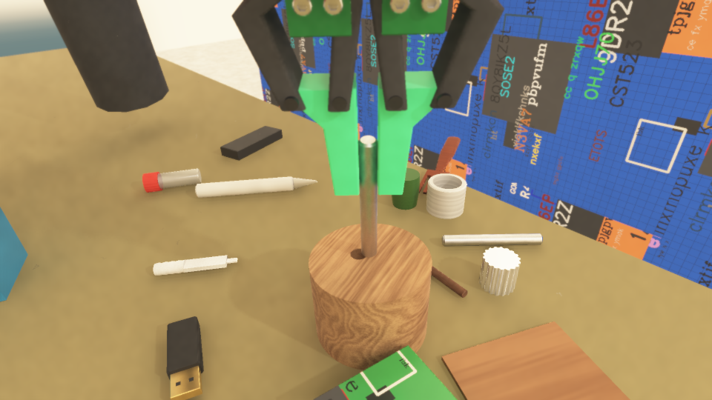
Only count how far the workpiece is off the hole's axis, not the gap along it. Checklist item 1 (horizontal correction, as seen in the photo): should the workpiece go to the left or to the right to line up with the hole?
Left
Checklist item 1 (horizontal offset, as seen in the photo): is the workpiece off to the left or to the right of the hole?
Right
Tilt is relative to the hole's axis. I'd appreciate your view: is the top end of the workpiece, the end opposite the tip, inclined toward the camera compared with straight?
Yes
